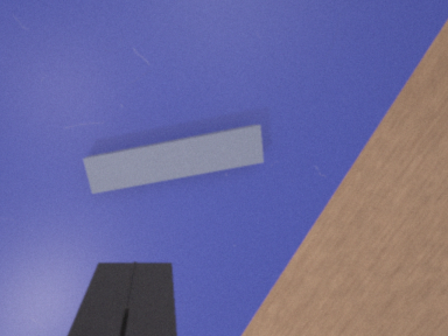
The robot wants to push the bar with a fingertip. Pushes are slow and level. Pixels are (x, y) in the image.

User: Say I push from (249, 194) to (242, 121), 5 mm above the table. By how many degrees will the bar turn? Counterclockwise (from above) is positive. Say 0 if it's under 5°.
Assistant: 26
